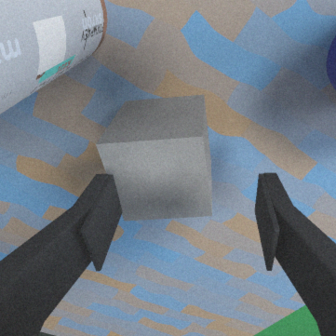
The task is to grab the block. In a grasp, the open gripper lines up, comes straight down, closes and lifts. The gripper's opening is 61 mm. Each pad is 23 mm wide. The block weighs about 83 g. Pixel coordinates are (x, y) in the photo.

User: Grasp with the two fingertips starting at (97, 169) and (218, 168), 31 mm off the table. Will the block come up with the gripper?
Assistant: Yes
